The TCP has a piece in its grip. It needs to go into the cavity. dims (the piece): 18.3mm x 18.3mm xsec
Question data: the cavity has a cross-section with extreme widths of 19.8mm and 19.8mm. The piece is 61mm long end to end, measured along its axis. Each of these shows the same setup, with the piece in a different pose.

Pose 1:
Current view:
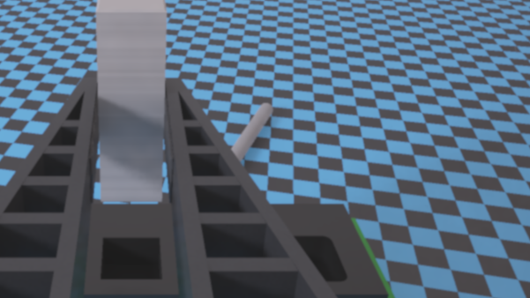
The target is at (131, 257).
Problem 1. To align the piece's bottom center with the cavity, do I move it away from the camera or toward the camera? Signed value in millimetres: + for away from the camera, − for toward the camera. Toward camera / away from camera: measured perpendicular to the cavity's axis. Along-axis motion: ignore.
0.0

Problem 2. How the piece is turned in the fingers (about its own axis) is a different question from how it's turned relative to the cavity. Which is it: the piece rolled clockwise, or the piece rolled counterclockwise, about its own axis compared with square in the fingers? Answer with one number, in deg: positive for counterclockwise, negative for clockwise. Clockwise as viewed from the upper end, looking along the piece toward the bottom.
0.0

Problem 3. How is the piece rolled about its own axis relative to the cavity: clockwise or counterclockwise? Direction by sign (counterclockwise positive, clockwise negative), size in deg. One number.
0.0

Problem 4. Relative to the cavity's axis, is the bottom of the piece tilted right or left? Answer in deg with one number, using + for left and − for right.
0.0

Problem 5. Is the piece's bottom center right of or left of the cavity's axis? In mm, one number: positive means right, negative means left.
0.0
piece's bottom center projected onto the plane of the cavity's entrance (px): (131, 257)
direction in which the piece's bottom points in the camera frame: [0.00, 0.90, 0.43]
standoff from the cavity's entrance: 29.4 mm

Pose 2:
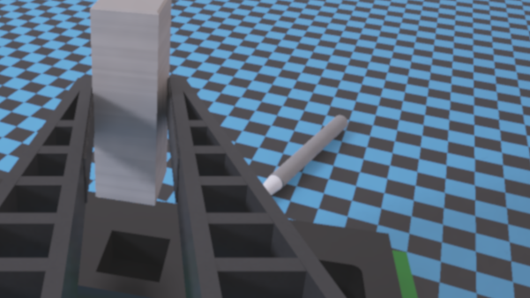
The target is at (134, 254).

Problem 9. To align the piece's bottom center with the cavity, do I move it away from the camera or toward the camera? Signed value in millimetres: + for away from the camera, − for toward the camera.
-8.0

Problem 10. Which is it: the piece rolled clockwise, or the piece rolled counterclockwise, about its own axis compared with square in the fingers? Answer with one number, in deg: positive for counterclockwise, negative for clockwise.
-13.8

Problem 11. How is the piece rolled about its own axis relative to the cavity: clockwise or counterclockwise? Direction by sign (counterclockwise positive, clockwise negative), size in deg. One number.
-0.8

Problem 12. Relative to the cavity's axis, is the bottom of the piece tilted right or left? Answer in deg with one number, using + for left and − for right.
0.0

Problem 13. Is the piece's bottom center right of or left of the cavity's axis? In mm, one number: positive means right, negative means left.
-0.7
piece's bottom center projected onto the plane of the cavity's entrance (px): (132, 237)
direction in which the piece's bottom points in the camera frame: [0.00, 0.90, 0.43]
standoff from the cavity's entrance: 21.0 mm

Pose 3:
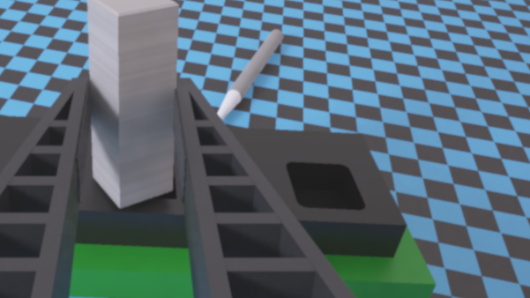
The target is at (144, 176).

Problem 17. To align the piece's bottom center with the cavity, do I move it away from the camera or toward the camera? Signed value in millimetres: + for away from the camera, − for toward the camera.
6.0

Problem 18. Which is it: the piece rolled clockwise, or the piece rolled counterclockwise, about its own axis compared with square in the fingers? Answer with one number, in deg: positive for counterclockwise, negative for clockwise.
28.8

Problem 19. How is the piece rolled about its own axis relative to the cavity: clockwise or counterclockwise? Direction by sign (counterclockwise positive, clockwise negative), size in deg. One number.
28.8

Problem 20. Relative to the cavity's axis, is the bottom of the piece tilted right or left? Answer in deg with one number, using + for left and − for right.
-3.9

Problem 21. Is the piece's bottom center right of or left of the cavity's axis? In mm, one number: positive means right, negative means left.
-3.7
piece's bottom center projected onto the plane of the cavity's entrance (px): (131, 188)
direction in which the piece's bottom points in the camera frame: [0.00, 0.90, 0.43]
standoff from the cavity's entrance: 1.3 mm

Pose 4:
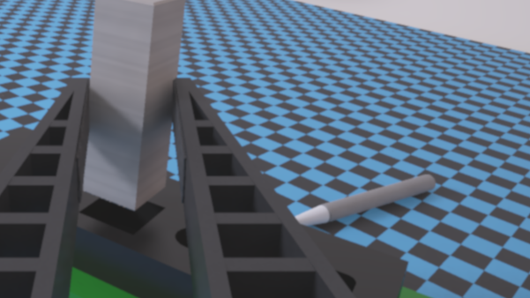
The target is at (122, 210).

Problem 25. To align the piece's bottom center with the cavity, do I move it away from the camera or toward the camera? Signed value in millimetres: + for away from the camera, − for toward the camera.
0.7

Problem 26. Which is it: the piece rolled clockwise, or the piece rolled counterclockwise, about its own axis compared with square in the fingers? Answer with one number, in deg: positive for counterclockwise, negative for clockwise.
-31.6

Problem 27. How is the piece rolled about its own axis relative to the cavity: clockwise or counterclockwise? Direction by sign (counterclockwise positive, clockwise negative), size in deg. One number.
0.0

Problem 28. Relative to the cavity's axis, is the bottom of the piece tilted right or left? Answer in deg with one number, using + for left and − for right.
-0.1

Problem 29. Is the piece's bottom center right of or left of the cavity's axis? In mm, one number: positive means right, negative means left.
0.1
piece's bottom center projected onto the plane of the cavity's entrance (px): (122, 211)
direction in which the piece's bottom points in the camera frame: [-0.08, 0.95, 0.31]
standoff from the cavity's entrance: 7.3 mm

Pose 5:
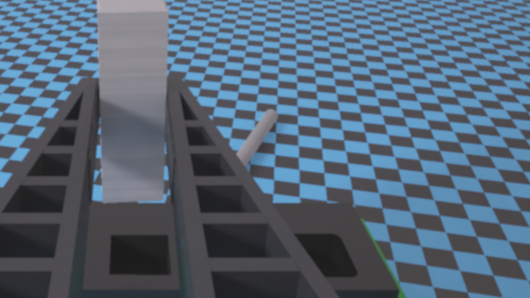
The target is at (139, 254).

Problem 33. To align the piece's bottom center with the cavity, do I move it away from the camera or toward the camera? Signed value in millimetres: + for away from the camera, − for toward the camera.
0.6

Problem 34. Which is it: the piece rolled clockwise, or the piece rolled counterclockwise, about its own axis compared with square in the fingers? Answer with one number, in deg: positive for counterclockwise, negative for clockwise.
3.7

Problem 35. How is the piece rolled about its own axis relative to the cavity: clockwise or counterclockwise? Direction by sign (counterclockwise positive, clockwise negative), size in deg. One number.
3.7

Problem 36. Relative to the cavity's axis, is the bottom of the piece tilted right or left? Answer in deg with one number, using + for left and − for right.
-0.1

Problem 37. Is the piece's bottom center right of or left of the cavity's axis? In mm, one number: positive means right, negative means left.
-2.9
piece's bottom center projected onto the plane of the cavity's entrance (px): (130, 255)
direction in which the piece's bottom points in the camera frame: [0.00, 0.90, 0.43]
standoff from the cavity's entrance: 27.5 mm

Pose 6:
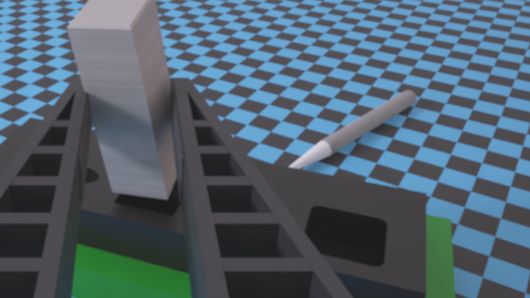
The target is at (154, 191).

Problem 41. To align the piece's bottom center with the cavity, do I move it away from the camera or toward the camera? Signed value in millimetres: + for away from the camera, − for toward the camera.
-0.9

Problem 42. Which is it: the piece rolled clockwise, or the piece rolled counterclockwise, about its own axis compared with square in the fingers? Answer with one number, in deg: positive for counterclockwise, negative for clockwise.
-20.2

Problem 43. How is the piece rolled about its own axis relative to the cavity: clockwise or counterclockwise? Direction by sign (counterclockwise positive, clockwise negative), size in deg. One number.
2.0

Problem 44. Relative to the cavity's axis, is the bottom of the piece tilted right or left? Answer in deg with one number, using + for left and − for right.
-8.5

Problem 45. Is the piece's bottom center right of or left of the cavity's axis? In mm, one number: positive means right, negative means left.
-1.6
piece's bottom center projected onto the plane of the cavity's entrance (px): (149, 189)
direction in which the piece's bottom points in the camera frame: [0.18, 0.82, 0.55]
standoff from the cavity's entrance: 5.2 mm

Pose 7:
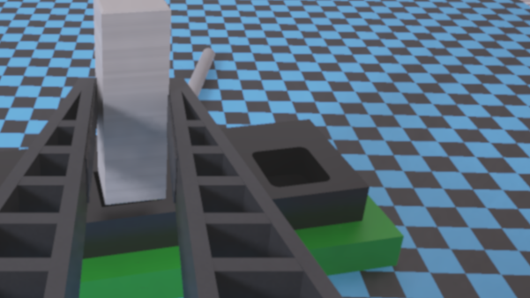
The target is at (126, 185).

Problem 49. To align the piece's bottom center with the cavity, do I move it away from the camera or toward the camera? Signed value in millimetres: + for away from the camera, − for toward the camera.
11.4

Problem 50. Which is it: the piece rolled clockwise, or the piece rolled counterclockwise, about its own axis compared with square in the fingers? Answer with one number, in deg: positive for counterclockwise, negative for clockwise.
9.6

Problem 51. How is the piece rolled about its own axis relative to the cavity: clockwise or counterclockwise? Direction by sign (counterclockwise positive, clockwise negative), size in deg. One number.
-1.5

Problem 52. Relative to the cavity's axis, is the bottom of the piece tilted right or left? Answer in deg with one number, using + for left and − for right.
0.0

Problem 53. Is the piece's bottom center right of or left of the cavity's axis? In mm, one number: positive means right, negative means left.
1.4
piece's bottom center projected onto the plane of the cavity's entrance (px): (130, 206)
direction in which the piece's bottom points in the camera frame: [0.00, 0.90, 0.43]
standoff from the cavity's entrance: 8.5 mm

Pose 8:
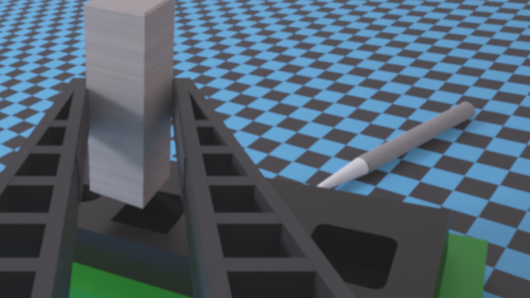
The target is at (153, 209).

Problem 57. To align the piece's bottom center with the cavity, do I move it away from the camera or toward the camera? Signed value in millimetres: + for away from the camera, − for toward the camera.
-4.4

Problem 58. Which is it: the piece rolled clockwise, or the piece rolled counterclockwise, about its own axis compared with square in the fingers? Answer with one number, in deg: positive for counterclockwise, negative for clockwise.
-28.7

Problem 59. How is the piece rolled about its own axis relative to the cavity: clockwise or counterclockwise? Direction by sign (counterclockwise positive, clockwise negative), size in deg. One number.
1.9

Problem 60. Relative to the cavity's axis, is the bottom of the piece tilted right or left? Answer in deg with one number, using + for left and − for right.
7.0

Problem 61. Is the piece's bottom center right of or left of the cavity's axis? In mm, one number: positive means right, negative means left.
-6.0
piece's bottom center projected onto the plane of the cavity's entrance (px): (133, 204)
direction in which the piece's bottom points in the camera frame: [0.00, 0.90, 0.43]
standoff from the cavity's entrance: 7.2 mm
